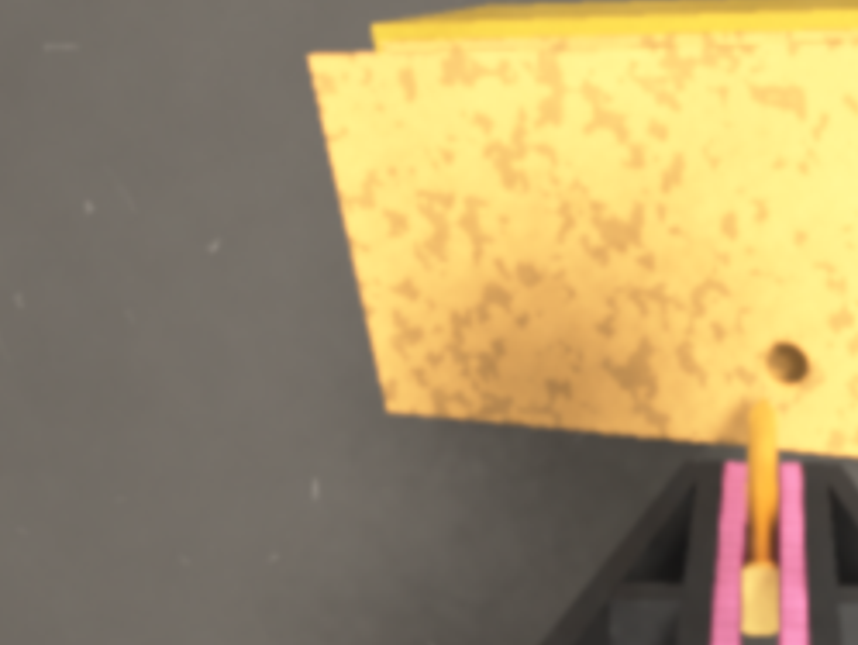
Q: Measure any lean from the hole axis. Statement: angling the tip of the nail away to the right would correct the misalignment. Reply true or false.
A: true

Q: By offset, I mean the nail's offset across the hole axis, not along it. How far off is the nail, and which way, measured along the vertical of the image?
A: 2.5 mm toward the bottom

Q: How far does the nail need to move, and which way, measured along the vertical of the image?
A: 2.5 mm toward the top
